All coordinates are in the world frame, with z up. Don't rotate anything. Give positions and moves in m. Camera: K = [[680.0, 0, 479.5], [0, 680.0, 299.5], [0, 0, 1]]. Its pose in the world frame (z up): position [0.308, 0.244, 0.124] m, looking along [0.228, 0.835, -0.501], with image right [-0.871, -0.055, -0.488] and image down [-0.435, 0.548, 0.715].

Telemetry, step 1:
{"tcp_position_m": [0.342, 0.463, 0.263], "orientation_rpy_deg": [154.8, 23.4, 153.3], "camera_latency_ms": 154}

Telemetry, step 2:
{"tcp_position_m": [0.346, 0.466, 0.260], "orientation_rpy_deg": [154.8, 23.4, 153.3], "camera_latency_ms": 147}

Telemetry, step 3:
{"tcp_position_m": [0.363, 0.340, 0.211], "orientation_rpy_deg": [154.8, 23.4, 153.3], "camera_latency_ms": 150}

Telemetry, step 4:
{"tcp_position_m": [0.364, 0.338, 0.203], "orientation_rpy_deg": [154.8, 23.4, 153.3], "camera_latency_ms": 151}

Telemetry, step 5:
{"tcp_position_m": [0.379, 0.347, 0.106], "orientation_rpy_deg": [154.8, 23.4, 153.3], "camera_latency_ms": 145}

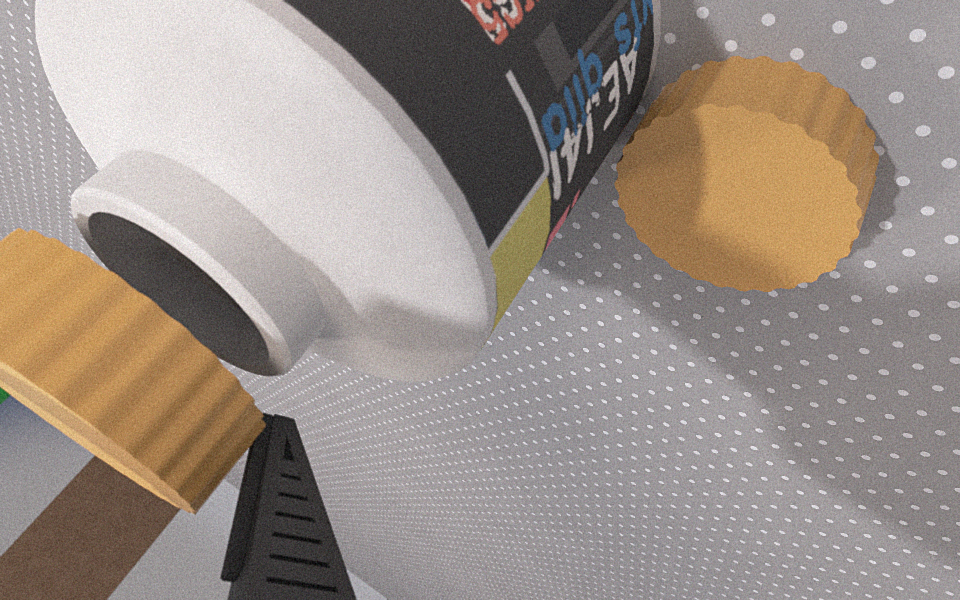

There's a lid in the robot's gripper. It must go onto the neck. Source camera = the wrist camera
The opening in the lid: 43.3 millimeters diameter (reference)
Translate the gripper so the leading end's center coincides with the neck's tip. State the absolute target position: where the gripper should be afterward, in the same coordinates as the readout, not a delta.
[0.375, 0.340, 0.099]
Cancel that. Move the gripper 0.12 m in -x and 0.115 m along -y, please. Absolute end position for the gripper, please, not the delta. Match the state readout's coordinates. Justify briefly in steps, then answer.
Now at [0.379, 0.347, 0.106]
Move by [-0.120, -0.115, 0.000]
x: 0.379 - 0.120 = 0.259
y: 0.347 - 0.115 = 0.232
z: 0.106 + 0.000 = 0.106
Final answer: [0.259, 0.232, 0.106]
